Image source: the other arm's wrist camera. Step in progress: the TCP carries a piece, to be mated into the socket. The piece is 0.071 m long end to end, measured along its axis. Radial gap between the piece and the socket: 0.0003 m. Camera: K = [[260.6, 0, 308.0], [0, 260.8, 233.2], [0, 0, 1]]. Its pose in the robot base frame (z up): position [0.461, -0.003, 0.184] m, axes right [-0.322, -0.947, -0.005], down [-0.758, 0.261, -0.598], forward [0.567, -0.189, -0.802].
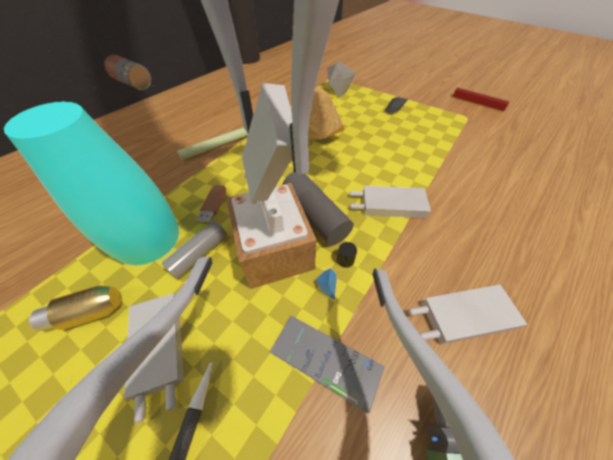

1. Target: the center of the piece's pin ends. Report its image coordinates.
(250, 189)
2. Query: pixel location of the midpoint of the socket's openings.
(269, 202)
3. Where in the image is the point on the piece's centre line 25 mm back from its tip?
(258, 169)
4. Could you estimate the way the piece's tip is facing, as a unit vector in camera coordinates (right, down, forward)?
[-0.37, 0.29, 0.88]
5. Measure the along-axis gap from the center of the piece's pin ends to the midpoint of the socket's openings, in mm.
5.6 mm
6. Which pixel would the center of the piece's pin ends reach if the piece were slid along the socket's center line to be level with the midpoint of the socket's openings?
(252, 195)
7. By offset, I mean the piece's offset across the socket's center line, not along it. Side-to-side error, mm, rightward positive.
-10.4 mm
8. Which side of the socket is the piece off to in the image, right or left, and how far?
Left, 10.4 mm
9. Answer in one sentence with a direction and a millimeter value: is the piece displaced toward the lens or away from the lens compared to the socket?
It is displaced 9.3 mm away from the lens.
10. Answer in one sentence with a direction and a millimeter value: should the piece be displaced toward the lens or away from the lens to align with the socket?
It should be displaced 9.3 mm toward the lens.
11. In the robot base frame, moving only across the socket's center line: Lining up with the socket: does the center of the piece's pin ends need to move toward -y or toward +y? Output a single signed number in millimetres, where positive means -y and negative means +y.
9.7
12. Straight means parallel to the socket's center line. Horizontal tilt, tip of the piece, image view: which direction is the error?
Left
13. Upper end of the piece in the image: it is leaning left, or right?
right
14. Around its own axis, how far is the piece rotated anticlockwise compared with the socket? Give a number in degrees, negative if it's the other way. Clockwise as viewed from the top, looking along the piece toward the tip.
0
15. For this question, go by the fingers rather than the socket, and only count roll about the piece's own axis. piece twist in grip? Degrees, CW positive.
+14°
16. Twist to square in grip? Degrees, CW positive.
-14°
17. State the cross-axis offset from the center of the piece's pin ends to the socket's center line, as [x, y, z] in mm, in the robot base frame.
[-10.0, -9.7, 0.0]
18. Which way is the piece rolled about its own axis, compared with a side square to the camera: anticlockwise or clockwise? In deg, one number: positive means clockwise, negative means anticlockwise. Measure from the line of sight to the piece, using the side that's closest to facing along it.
-31
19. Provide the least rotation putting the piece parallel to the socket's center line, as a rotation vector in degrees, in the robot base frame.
[-16, 24, 0]
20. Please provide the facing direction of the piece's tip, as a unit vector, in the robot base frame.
[0.40, 0.26, -0.88]
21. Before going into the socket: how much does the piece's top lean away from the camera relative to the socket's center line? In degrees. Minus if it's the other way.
-24
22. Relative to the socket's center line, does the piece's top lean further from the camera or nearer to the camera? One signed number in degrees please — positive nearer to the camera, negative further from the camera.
24
